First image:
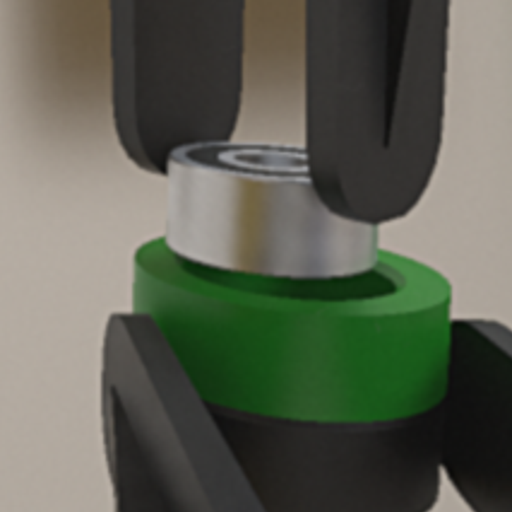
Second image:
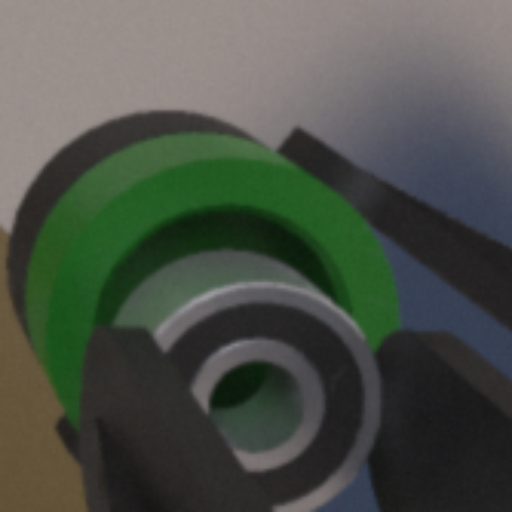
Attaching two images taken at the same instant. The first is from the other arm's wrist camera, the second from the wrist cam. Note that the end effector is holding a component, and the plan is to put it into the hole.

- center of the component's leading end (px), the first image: (268, 247)
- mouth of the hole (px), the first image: (287, 267)
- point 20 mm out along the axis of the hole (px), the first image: (295, 95)
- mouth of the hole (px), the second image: (222, 330)
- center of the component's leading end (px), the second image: (222, 366)
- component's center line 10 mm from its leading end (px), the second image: (255, 406)
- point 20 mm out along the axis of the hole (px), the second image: (293, 410)
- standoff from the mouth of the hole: 2.6 mm
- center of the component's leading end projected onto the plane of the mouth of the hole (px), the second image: (214, 356)
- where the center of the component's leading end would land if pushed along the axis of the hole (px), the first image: (267, 269)
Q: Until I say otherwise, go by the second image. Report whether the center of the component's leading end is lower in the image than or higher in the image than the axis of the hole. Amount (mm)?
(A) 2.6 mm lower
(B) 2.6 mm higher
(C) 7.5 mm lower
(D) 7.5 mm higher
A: A
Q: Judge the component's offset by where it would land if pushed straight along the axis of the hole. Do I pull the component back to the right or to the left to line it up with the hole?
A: right
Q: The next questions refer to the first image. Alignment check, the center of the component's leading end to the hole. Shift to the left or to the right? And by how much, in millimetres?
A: right, 2.1 mm
